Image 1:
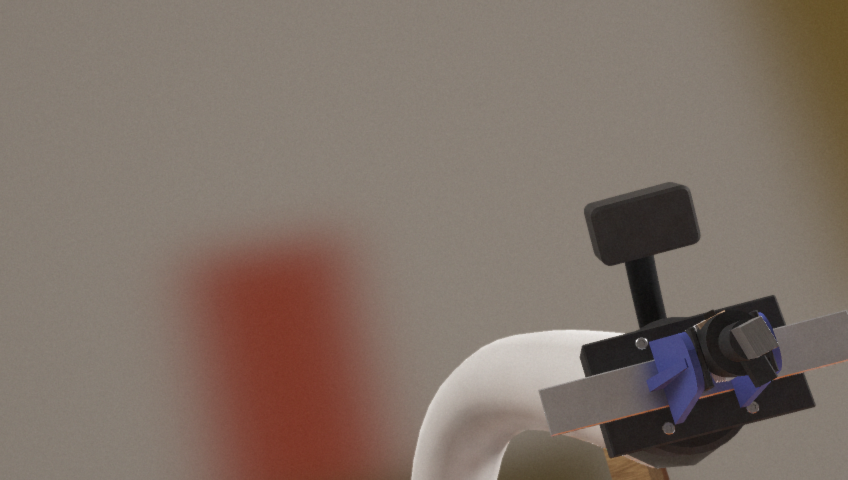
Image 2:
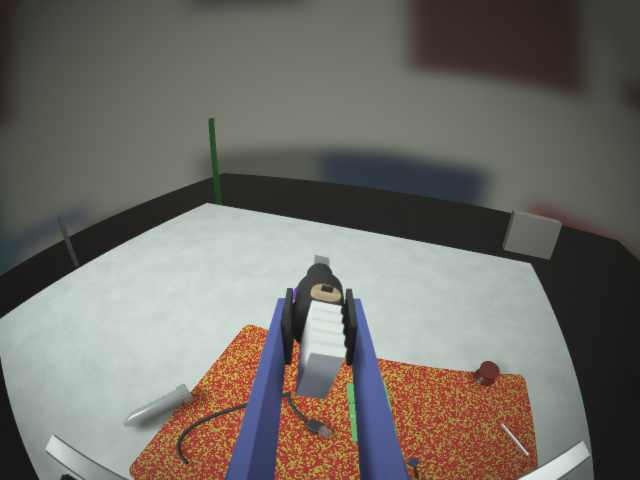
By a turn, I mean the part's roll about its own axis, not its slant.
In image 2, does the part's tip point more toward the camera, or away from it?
Away

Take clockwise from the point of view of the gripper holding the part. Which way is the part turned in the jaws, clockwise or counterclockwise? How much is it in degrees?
Clockwise, 13 degrees
